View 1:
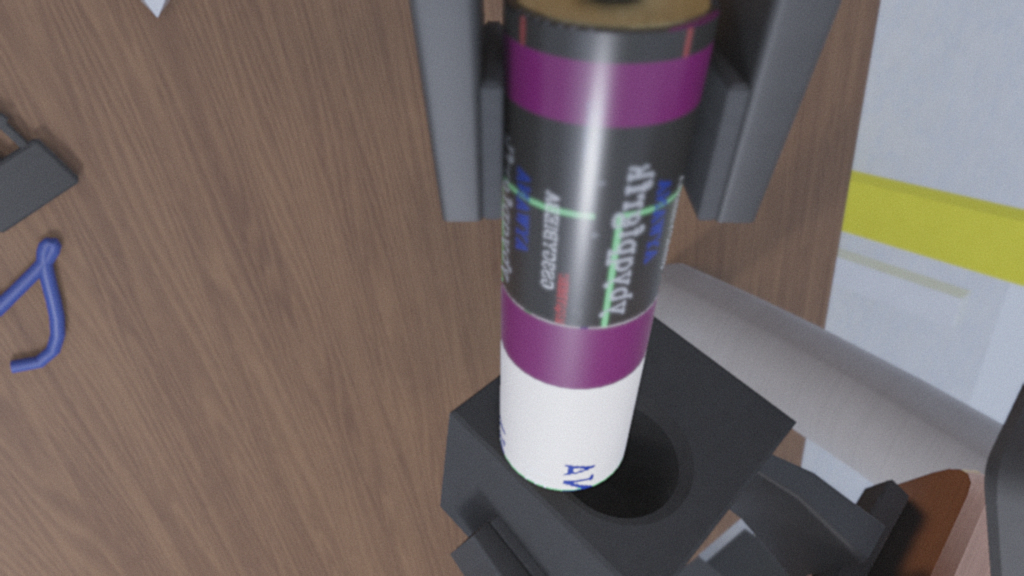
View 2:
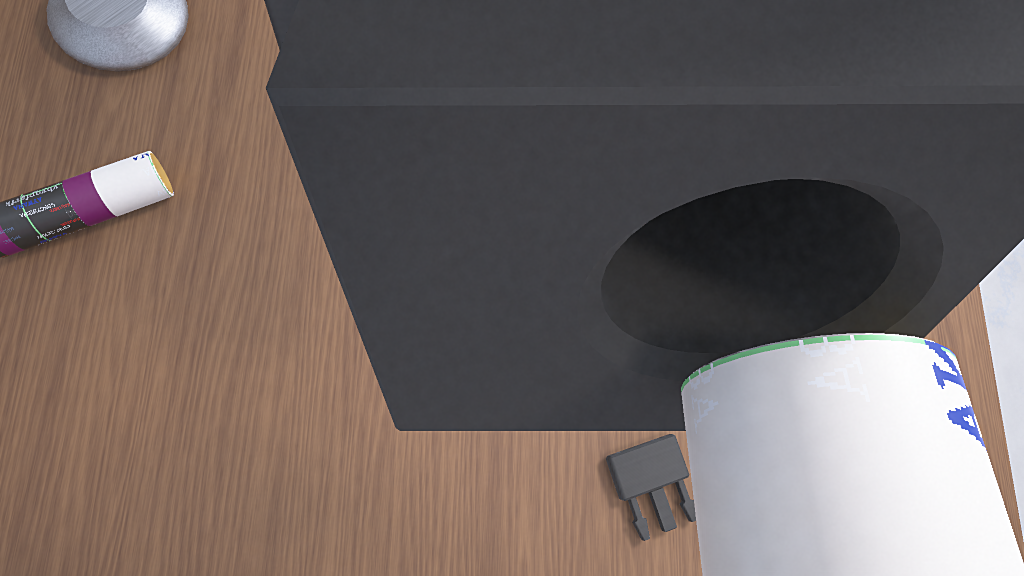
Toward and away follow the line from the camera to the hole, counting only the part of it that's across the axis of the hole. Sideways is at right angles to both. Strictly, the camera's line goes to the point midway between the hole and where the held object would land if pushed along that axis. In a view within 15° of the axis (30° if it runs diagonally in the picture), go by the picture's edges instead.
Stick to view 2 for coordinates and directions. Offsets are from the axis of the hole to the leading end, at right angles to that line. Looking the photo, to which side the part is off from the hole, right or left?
Right

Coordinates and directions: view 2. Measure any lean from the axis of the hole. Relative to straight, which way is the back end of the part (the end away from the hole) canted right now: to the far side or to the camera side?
Far side

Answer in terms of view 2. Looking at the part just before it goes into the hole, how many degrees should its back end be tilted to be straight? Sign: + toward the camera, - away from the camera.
+8°

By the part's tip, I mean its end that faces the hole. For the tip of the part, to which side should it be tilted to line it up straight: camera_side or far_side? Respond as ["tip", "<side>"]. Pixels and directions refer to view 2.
["tip", "far_side"]

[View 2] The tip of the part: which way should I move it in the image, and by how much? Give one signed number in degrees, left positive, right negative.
5°

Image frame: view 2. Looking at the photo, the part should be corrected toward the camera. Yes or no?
Yes

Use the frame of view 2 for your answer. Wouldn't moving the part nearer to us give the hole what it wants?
Yes

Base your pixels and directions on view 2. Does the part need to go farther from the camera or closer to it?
Closer to the camera, by 10.1 mm.
